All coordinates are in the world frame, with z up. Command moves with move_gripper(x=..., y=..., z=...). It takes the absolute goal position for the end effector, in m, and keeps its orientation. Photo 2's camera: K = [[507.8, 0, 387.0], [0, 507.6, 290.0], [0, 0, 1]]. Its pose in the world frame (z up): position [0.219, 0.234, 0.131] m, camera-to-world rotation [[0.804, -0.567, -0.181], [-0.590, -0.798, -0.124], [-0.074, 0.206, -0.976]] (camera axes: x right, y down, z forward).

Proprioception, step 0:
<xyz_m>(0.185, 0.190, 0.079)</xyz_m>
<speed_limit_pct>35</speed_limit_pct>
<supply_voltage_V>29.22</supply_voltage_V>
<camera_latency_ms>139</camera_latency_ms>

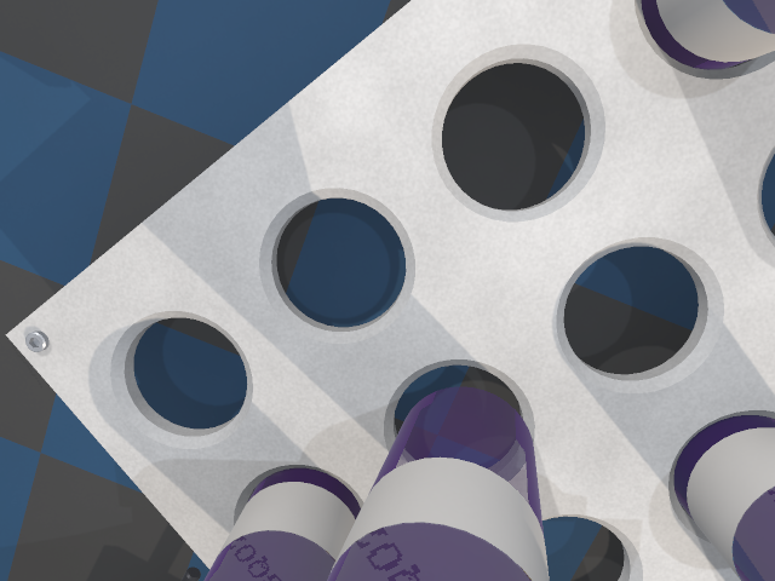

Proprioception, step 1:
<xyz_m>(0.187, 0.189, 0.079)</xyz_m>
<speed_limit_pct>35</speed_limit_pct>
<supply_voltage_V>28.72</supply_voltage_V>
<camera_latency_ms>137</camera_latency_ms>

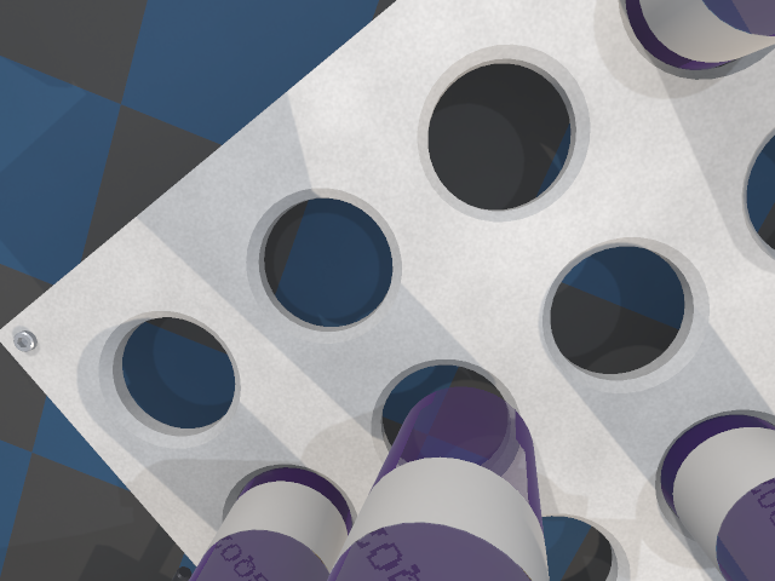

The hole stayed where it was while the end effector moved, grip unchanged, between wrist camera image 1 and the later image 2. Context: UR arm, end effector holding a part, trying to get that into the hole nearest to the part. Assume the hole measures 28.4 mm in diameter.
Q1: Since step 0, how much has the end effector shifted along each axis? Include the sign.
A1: (0.002, -0.001, 0.000)
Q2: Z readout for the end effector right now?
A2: 0.079
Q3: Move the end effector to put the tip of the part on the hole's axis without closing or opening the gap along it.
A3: move_gripper(x=0.185, y=0.193, z=0.079)
